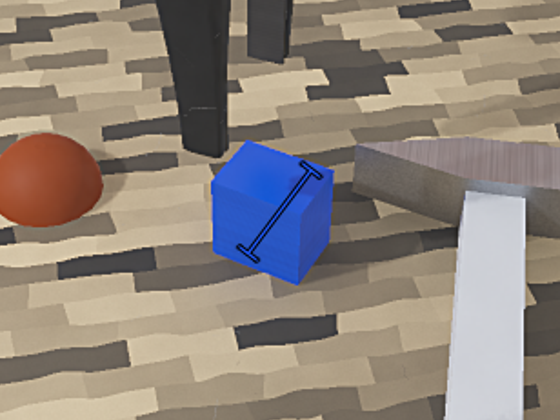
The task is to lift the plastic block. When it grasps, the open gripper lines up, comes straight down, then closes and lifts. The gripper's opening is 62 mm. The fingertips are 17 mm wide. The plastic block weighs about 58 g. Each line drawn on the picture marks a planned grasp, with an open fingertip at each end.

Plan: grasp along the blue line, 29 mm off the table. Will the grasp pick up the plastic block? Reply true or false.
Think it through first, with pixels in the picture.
Open fingertips: [248, 253] and [311, 170]
Way in: clear.
The fingers overlap it by 15 mm from their tips.
Width at the pads: 32 mm
Once gripped, the pads press on it head-on.
Weight: about 58 g
Center of mass: [272, 212], 6 mm horizontally from the middle of where it's gripped
The pads can hold that.
Answer: true
